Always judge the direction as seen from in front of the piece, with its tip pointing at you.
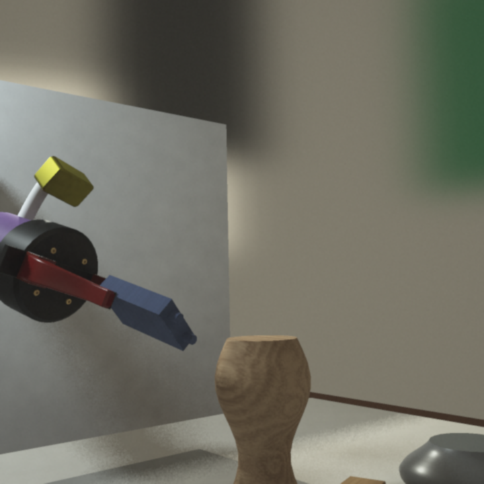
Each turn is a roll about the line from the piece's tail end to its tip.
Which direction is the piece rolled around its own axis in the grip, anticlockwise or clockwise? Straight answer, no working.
Clockwise
